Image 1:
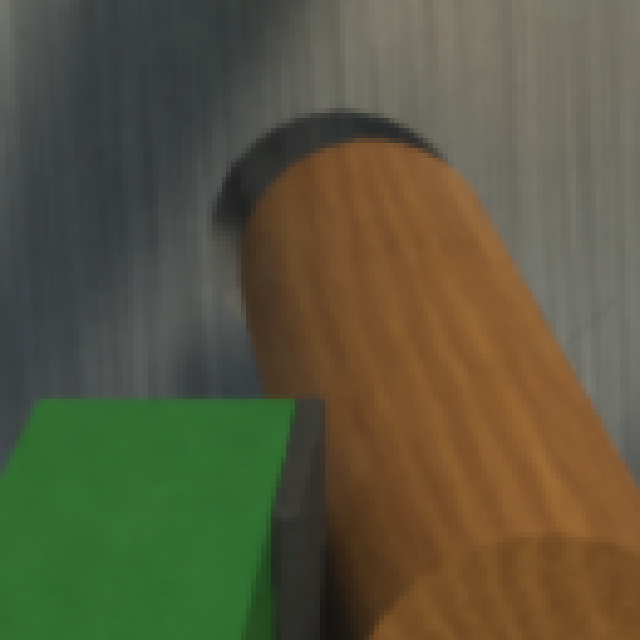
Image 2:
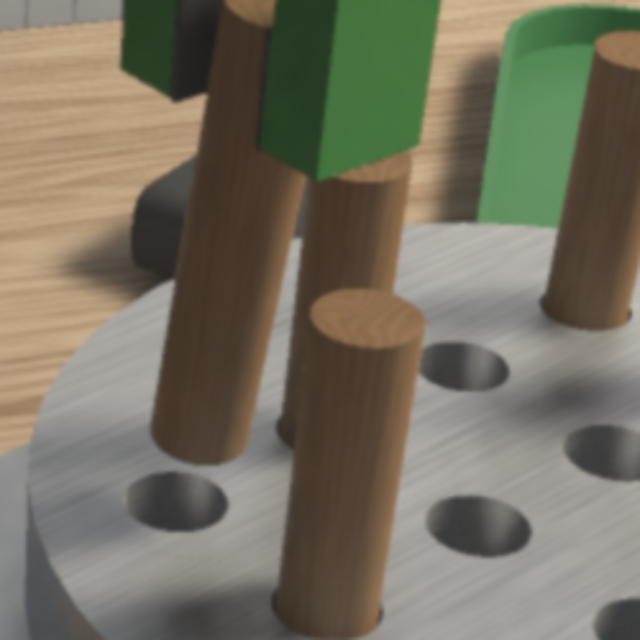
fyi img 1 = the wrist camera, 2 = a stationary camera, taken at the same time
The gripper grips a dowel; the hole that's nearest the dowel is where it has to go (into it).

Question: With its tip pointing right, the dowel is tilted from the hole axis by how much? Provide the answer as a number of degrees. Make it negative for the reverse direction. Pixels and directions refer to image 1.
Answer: -8
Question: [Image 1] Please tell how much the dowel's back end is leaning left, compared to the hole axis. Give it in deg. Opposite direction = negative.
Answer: -8
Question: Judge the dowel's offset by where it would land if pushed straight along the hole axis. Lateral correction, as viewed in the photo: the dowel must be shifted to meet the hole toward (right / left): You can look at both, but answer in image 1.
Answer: Left
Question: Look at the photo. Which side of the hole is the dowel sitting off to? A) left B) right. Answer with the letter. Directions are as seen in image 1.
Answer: B
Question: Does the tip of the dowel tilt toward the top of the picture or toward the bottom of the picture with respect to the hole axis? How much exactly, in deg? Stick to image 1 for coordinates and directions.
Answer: up, 1 deg
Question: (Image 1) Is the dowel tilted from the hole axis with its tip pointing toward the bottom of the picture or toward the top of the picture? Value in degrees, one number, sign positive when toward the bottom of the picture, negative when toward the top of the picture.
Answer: -1
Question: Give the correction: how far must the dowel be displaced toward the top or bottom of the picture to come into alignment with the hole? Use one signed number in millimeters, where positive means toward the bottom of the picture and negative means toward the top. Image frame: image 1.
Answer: +1.3 mm
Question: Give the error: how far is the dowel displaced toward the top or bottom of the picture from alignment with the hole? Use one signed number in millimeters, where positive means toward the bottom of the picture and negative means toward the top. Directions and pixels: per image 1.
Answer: -1.3 mm
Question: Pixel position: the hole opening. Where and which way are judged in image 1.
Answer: (342, 241)
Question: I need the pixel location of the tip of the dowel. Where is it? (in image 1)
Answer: (369, 267)
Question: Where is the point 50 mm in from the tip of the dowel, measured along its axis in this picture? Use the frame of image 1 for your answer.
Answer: (489, 583)
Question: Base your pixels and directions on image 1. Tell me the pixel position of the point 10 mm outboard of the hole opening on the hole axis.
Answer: (333, 283)
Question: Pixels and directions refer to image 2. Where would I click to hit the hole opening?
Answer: (176, 501)
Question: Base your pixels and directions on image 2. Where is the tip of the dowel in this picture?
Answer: (198, 433)
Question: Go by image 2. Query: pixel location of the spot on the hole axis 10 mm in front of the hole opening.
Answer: (180, 441)
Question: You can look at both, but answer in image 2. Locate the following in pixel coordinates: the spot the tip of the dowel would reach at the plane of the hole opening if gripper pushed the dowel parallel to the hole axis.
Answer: (192, 505)
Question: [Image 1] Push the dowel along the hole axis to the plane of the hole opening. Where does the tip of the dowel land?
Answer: (378, 217)
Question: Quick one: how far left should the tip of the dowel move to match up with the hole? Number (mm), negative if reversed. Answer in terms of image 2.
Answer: 2.3
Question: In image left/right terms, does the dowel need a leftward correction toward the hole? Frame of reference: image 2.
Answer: Yes
